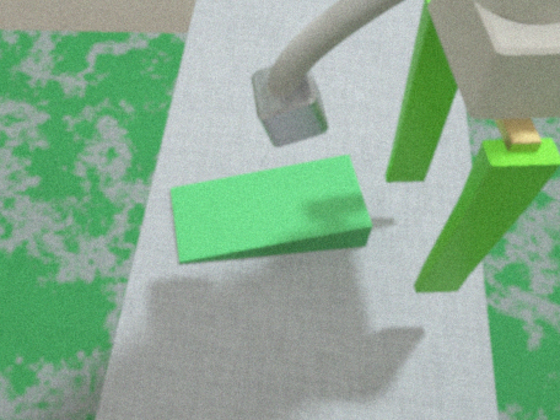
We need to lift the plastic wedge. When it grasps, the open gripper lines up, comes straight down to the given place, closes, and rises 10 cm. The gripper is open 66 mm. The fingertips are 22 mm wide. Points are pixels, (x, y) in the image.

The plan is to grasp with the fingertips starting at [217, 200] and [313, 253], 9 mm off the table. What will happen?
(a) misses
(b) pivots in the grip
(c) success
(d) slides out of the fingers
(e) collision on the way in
e
